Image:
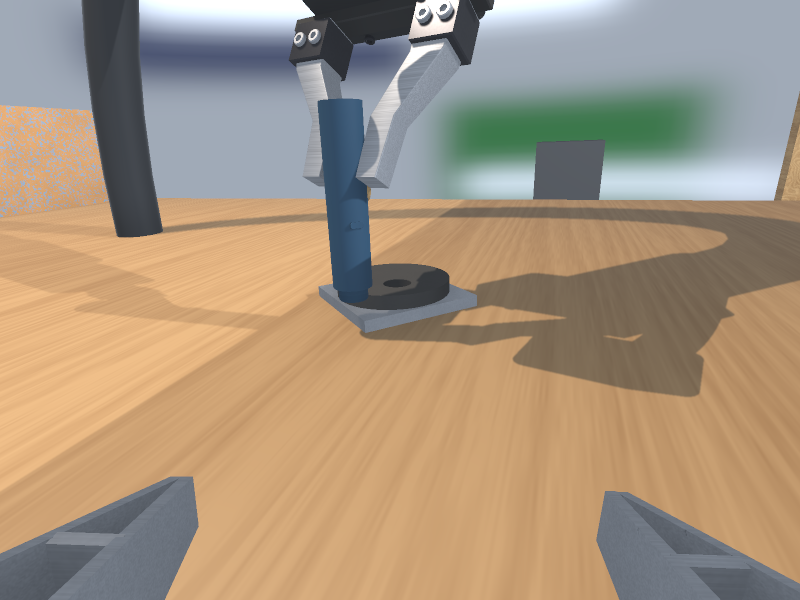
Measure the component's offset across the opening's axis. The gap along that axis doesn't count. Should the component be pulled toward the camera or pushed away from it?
pushed

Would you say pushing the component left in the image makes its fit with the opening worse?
Yes

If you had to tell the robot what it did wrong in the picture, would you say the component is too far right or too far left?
I'd say it's too far left.
